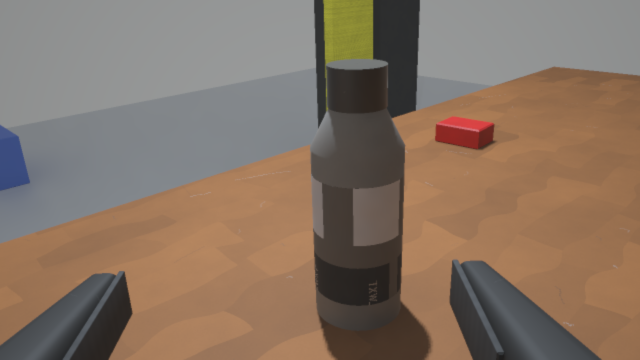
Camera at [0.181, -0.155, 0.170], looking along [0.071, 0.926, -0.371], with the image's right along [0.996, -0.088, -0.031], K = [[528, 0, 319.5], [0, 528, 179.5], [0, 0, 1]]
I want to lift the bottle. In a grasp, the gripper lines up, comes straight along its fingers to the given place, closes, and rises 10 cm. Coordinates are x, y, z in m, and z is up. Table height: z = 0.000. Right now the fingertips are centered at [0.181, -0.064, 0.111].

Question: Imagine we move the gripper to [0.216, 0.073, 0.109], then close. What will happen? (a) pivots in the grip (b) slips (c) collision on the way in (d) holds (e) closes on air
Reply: b

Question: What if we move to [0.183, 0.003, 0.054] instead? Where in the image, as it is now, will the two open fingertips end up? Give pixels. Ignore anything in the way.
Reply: [206, 320] and [385, 314]

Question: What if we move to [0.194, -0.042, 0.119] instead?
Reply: [201, 204] and [474, 195]

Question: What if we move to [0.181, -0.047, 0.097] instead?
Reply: [156, 302] and [424, 293]

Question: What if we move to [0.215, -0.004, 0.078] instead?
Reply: [294, 266] and [487, 259]
